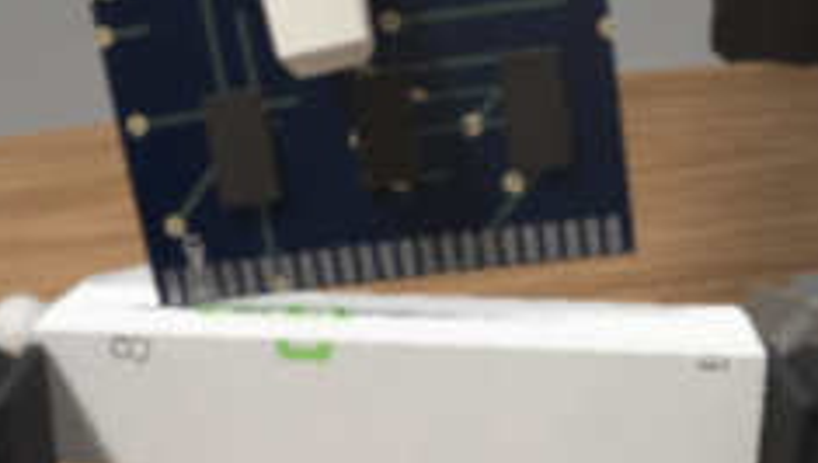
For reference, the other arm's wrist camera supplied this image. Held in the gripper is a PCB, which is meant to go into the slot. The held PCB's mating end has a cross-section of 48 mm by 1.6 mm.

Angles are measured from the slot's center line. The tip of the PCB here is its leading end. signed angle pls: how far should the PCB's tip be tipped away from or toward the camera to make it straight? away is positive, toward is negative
-6°
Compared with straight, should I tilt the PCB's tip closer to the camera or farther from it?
Closer to the camera.
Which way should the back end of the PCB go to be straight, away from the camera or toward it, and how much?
Away from the camera, 6 degrees.
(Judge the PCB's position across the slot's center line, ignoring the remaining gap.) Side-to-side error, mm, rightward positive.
7 mm
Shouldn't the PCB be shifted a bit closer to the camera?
No
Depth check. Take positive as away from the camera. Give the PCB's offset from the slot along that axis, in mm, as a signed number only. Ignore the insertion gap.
-2
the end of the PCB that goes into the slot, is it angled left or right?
right
